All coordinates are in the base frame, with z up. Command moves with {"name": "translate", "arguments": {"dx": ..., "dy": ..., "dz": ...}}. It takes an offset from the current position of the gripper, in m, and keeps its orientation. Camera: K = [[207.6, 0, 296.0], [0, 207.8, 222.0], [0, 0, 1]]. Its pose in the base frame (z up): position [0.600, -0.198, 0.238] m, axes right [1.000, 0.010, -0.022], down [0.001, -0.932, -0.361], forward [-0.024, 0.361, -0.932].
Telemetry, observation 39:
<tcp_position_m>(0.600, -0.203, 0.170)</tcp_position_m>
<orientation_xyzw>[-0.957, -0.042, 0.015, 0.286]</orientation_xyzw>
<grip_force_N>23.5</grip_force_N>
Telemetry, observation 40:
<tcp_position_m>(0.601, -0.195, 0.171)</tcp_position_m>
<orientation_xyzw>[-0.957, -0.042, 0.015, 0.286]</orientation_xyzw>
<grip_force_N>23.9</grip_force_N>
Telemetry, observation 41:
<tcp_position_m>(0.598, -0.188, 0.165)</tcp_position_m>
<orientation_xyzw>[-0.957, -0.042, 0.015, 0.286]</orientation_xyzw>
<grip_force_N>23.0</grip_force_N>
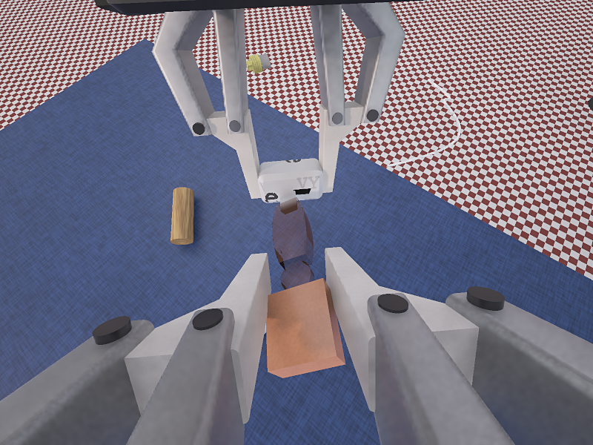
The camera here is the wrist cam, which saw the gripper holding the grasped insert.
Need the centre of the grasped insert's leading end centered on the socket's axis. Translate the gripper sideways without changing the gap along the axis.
{"name": "translate", "arguments": {"dx": 0.007, "dy": 0.001, "dz": 0.000}}
